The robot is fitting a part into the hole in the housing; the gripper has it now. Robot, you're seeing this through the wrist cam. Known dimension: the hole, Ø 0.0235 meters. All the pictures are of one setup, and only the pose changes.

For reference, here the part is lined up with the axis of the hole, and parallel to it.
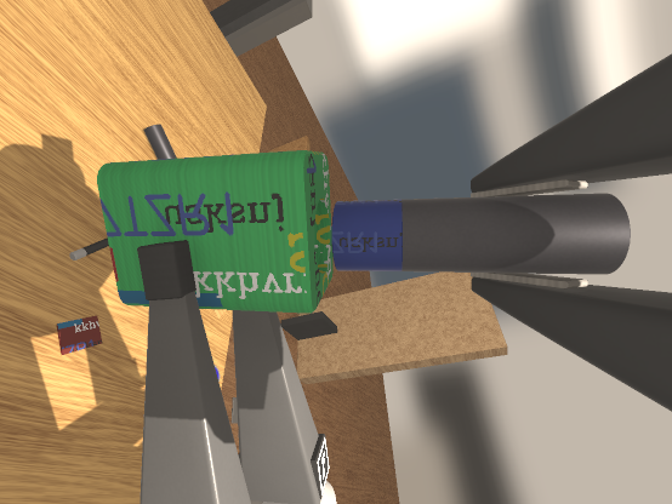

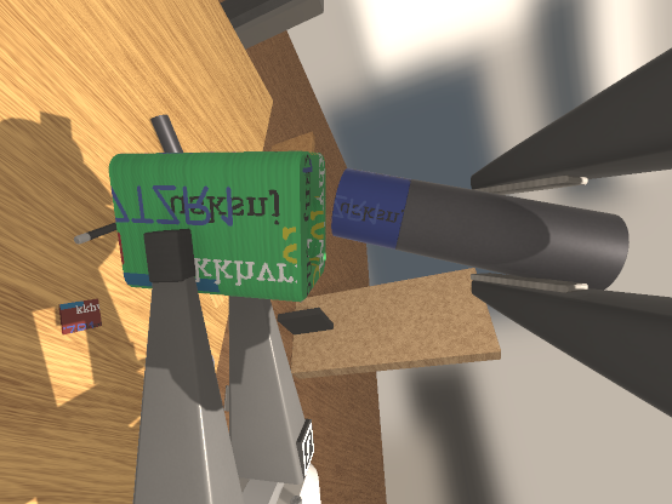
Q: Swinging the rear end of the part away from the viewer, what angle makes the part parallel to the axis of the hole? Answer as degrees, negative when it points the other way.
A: 1
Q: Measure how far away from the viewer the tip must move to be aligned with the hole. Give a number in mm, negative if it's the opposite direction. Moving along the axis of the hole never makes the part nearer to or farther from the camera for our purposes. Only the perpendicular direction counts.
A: 5.8
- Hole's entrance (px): [316, 231]

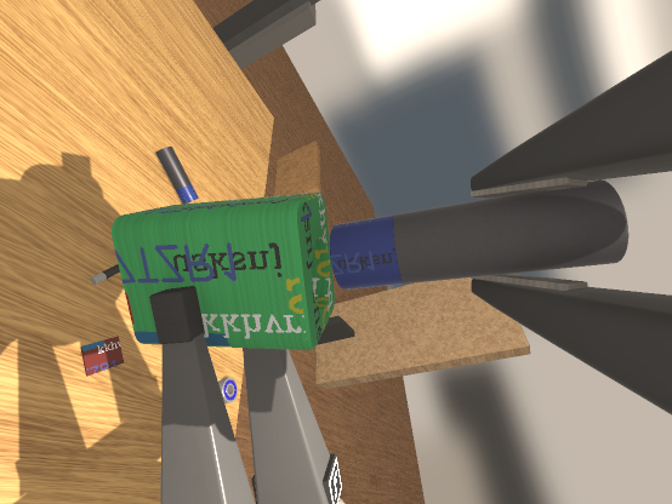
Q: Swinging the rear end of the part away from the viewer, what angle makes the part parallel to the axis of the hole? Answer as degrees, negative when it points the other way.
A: 6
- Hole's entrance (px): [321, 272]

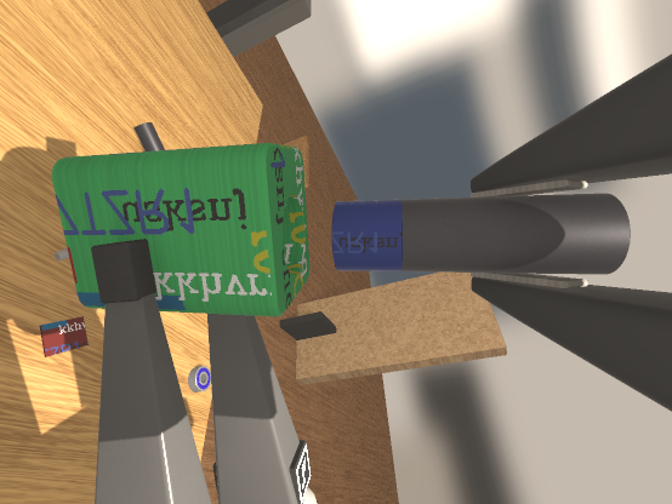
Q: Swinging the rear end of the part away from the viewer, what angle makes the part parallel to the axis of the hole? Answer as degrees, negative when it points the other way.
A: 0
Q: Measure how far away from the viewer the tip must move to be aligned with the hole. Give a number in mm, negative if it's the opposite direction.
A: -7.0
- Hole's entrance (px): [295, 234]

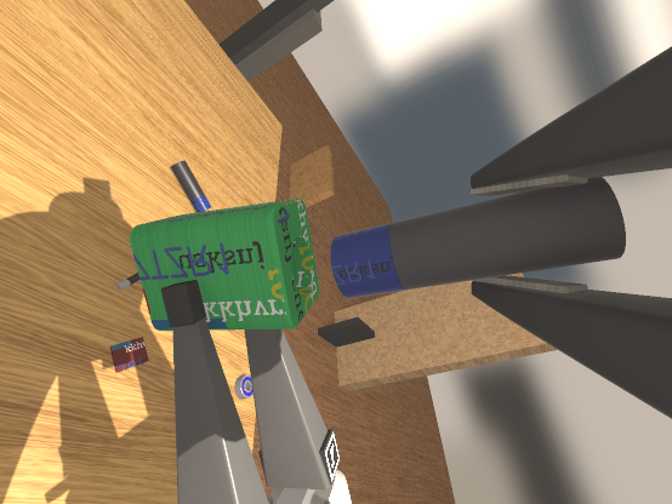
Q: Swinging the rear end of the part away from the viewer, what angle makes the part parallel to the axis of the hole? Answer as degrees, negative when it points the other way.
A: 8
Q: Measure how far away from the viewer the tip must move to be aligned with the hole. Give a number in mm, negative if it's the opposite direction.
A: 13.2
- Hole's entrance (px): [302, 265]

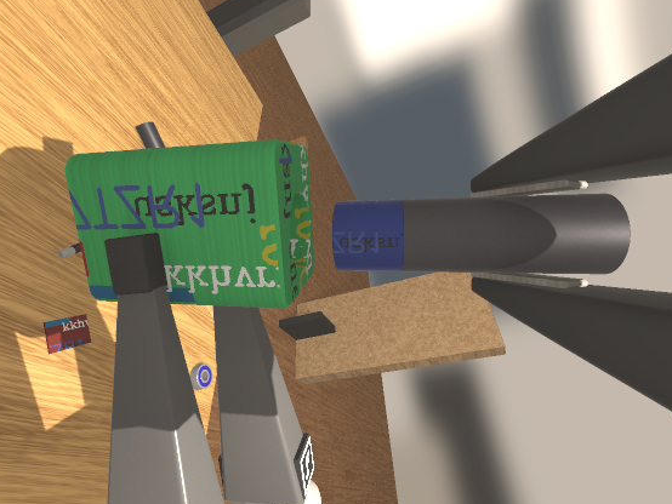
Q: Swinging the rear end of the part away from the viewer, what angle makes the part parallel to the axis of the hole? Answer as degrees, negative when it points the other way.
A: -1
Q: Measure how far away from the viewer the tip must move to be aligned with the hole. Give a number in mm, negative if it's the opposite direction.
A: -3.3
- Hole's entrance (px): [301, 229]
